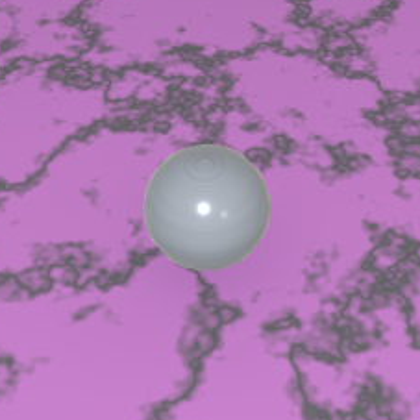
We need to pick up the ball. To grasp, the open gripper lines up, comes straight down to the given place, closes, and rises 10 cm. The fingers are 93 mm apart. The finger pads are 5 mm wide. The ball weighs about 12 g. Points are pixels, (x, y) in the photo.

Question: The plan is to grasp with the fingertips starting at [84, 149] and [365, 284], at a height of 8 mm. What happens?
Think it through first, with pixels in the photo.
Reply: Way in: clear.
The fingers overlap it by 25 mm from their tips.
Width at the pads: 32 mm
Once gripped, the pads press on it about 20° from head-on.
Weight: about 12 g
Center of mass: [207, 207], 6 mm horizontally from the middle of where it's gripped
The pads can hold that.
Answer: It's held firmly, and lifts cleanly.
